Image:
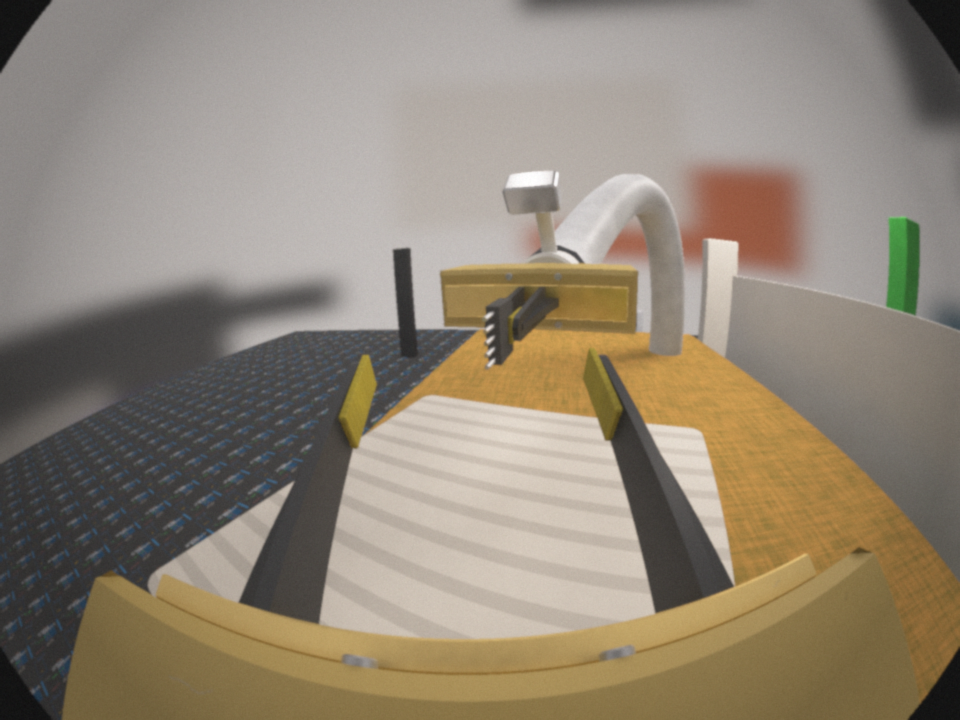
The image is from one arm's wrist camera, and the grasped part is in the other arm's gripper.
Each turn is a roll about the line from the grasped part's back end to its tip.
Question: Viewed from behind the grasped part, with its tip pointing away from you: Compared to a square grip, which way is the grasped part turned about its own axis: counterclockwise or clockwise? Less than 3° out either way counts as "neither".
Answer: neither

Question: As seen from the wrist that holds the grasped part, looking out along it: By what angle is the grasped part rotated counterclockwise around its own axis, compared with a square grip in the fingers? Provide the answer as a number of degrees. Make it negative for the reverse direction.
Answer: 0
